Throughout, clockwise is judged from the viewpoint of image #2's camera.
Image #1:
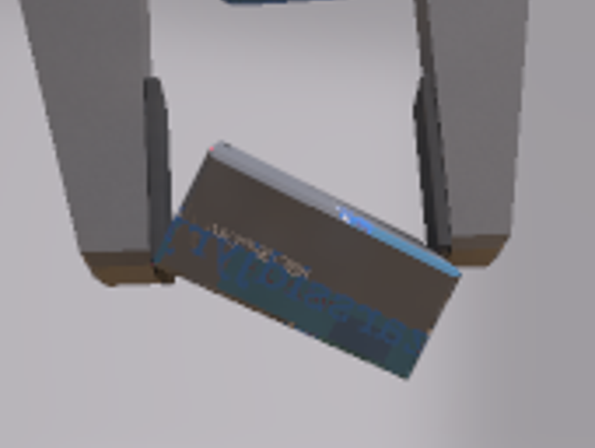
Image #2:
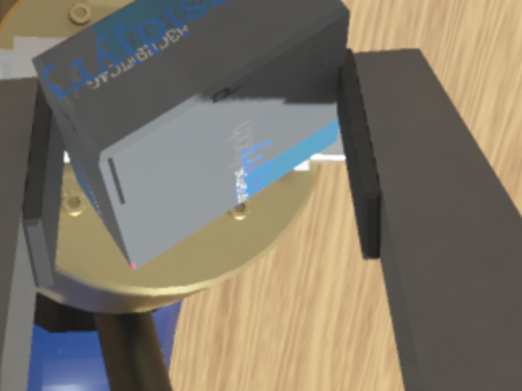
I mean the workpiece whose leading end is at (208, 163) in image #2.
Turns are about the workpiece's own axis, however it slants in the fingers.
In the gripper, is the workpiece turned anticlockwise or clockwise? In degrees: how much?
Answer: Anticlockwise, 29 degrees
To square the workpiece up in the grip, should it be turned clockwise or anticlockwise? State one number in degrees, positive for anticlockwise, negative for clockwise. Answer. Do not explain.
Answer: -29
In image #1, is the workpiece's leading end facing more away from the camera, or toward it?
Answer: Toward
